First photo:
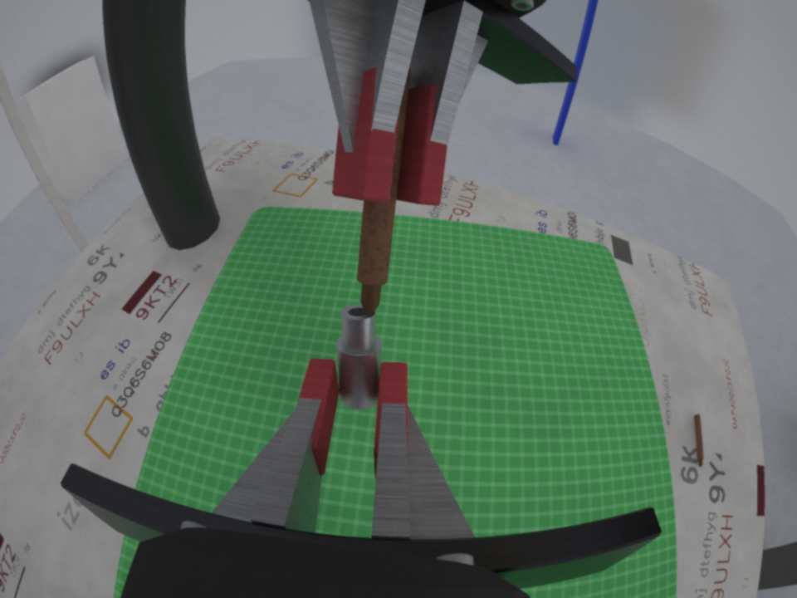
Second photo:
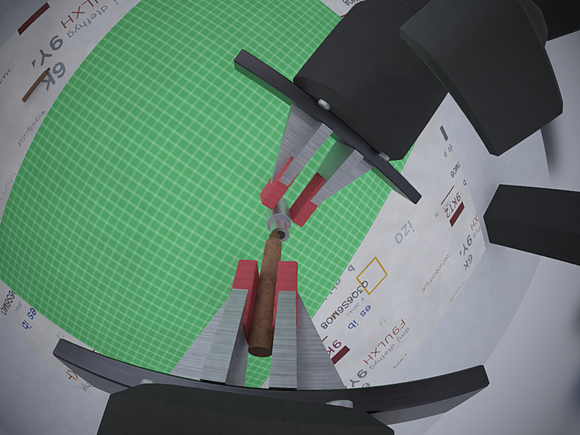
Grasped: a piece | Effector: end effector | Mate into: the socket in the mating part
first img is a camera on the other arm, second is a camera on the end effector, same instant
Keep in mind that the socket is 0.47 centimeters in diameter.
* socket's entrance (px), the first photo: (358, 311)
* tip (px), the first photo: (369, 310)
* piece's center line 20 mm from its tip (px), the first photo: (377, 221)
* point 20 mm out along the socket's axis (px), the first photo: (357, 223)
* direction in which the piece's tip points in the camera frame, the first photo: [-0.11, 0.94, 0.33]
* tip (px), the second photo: (274, 233)
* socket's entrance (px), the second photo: (279, 235)
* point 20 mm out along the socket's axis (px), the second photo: (282, 269)
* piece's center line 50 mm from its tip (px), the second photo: (261, 342)
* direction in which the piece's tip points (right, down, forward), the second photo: [0.05, -0.56, 0.82]
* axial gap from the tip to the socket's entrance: 0.3 mm
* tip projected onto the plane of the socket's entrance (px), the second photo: (274, 232)
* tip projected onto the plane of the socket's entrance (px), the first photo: (369, 311)
